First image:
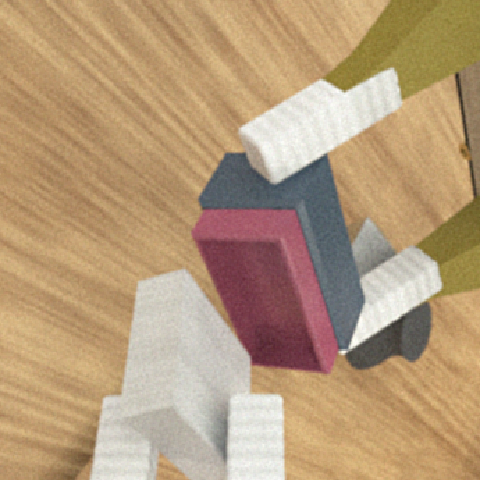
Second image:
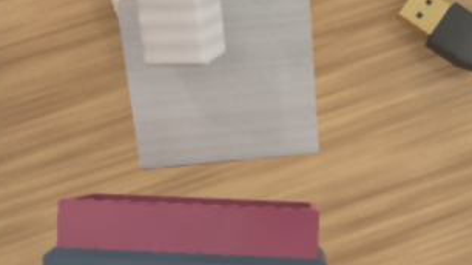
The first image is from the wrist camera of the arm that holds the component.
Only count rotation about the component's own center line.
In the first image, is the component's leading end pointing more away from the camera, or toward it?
Away
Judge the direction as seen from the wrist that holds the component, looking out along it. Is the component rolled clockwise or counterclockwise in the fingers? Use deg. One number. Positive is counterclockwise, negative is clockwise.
21.3
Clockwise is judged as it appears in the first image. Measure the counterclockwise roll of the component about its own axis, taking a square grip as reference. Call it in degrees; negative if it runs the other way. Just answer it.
21.3
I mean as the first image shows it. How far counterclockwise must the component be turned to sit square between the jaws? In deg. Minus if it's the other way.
-21.3
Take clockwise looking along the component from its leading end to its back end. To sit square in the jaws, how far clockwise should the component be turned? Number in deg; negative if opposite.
-21.3
